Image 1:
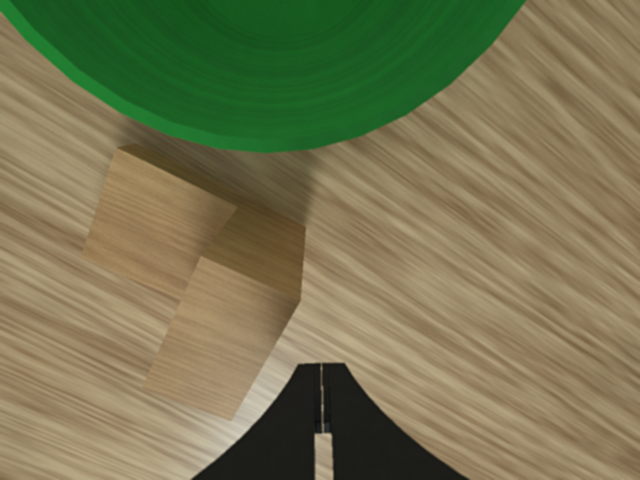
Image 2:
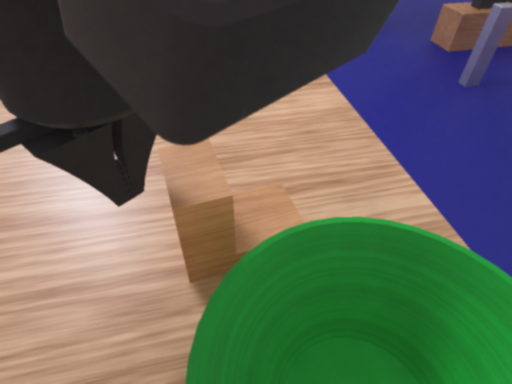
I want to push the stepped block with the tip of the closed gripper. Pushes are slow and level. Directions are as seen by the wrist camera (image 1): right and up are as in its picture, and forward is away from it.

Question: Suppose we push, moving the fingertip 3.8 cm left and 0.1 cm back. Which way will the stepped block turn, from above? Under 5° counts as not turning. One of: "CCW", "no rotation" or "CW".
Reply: CW
